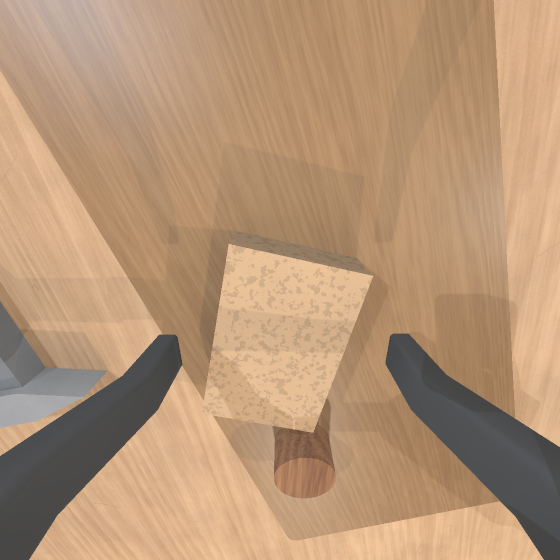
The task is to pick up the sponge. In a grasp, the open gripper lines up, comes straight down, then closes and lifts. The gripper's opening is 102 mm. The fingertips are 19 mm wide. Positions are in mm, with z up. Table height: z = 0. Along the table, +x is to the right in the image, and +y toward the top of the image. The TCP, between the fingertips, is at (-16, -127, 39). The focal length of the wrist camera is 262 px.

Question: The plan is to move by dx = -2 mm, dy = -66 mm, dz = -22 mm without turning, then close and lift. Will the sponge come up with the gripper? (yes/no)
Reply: no

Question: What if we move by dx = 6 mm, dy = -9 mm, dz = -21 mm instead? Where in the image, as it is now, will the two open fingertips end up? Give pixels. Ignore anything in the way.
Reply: (205, 342) and (381, 341)
